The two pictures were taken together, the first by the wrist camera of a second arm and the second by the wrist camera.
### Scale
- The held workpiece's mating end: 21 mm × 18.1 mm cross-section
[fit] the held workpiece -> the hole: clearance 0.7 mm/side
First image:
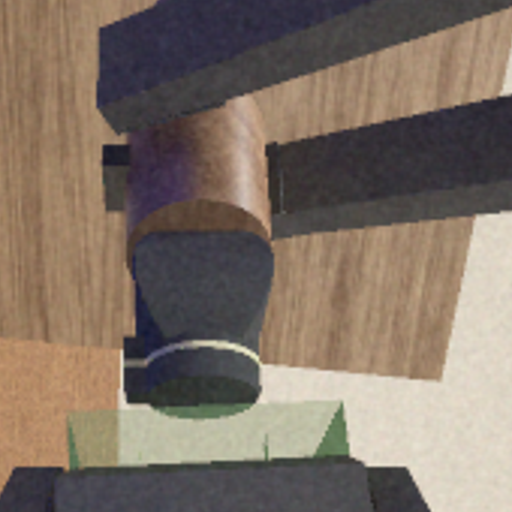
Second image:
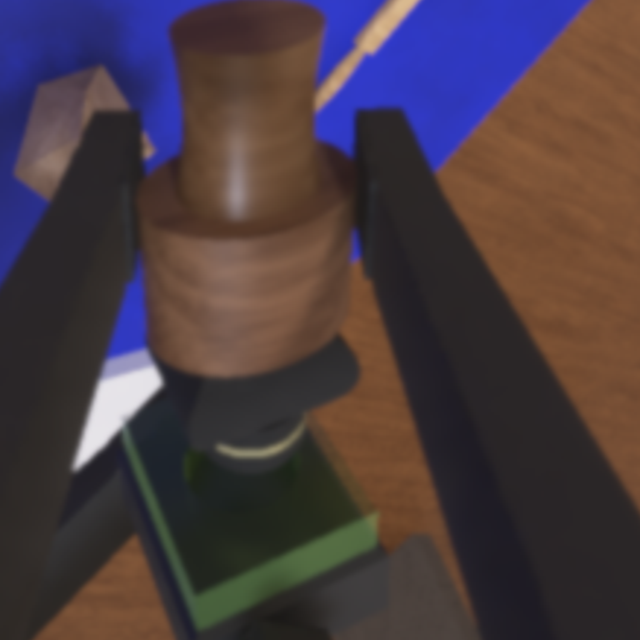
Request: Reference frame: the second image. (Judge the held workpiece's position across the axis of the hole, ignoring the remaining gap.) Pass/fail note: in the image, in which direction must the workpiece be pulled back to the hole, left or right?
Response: Left
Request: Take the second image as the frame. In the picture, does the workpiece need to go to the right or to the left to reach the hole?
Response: It needs to go to the left.
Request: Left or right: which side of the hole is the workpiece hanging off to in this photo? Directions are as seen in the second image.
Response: right
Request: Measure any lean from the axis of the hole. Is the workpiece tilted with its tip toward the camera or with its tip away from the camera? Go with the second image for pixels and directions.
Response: It's tilted 2° with its tip away from the camera.
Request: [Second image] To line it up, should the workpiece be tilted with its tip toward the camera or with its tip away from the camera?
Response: Tilt it 2° with its tip toward the camera.
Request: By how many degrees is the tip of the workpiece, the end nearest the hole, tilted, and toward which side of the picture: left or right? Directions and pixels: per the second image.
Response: 2° to the left
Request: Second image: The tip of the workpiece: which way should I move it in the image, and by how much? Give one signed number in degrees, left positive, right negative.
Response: -2°
